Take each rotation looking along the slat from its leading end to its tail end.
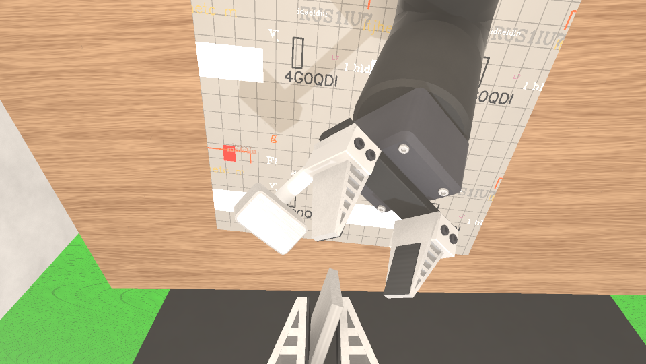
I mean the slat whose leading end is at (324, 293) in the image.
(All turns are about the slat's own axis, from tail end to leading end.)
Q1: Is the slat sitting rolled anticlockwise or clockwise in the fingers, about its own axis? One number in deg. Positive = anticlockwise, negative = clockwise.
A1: +20

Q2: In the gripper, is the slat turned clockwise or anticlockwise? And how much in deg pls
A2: Anticlockwise, 20°
